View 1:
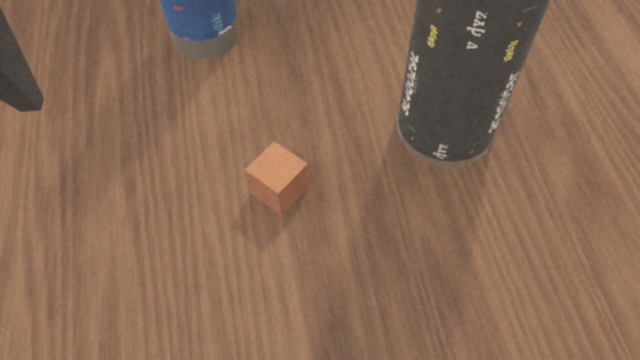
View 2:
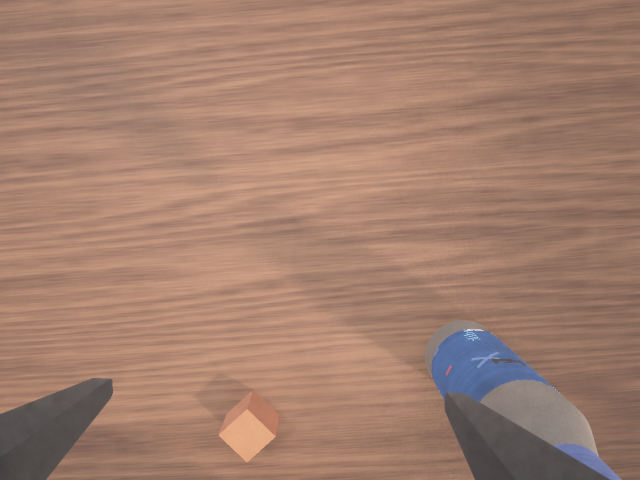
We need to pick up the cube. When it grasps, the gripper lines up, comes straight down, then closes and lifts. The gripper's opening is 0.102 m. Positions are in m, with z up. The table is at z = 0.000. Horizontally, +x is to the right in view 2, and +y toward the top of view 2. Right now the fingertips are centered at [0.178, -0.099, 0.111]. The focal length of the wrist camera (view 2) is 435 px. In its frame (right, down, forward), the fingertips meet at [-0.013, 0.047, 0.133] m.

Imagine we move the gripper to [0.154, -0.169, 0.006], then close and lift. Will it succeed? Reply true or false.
true

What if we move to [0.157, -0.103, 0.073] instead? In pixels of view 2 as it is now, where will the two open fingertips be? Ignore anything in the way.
[104, 350] and [362, 360]

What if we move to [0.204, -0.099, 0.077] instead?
[222, 344] and [487, 355]
